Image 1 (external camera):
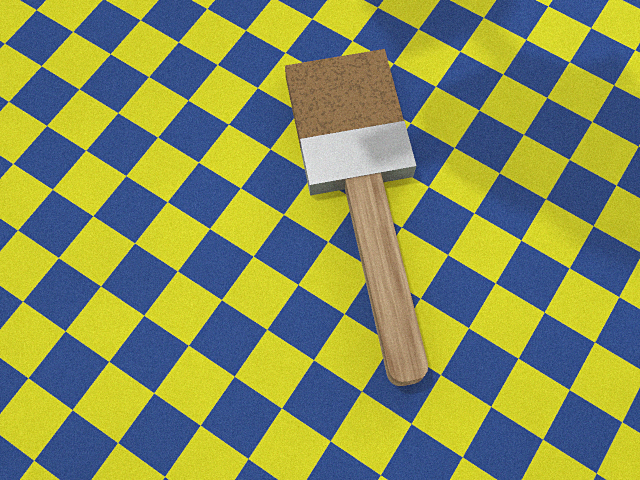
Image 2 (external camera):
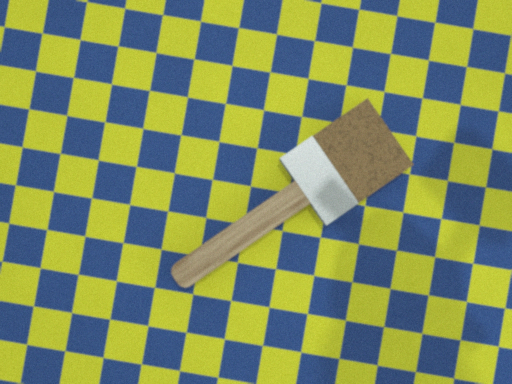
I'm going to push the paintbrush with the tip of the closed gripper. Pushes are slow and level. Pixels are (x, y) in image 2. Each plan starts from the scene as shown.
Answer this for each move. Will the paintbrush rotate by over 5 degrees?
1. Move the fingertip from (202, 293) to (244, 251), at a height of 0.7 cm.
No.
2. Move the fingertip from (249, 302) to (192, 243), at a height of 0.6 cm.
Yes.
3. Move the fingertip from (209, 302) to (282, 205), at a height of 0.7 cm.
Yes.
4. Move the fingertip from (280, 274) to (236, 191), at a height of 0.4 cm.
Yes.
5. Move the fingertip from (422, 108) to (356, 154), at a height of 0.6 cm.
No.
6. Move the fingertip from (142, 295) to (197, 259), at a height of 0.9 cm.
No.
